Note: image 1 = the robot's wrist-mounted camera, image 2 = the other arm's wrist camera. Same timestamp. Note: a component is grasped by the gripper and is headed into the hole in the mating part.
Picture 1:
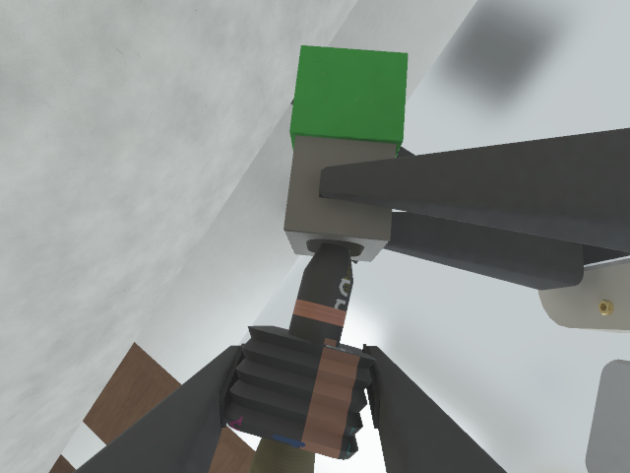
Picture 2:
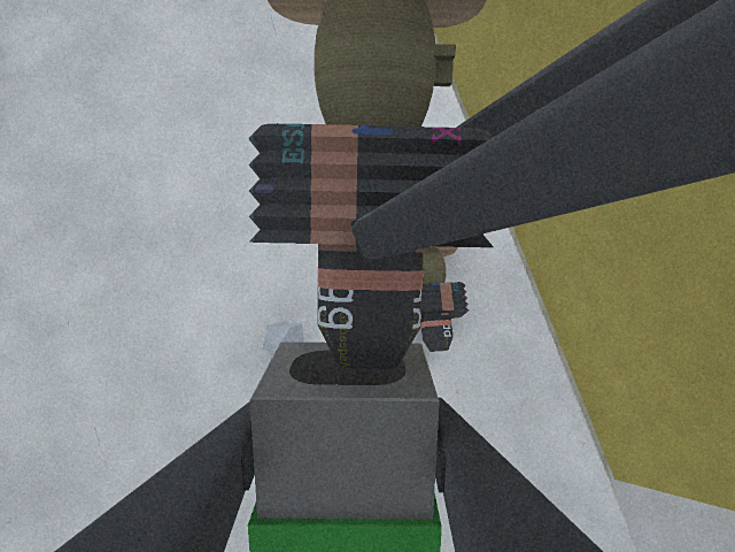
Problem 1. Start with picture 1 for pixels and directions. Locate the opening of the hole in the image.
[334, 248]

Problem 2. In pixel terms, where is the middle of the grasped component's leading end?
[335, 249]

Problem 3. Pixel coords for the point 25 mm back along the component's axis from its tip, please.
[313, 338]

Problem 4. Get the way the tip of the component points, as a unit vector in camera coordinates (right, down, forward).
[0.24, -0.94, 0.22]

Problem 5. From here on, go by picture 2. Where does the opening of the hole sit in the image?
[348, 366]

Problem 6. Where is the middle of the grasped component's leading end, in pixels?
[368, 362]

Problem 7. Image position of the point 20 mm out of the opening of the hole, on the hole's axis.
[347, 274]

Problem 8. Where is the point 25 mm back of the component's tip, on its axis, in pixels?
[370, 243]

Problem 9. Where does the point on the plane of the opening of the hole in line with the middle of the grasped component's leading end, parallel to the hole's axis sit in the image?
[368, 367]

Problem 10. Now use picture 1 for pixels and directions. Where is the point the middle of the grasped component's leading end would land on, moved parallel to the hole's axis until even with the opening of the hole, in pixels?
[335, 246]

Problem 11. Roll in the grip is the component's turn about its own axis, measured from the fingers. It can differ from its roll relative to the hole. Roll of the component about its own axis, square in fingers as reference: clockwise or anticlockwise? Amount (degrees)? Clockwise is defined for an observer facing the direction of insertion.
1° anticlockwise

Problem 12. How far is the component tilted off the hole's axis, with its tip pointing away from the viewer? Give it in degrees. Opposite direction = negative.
1

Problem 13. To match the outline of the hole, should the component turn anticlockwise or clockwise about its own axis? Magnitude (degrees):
0°

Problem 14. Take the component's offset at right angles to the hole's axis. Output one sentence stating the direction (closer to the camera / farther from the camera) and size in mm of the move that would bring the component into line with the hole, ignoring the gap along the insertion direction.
Move it 4.2 mm farther from the camera.

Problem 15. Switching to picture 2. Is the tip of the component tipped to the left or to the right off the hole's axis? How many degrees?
1° left
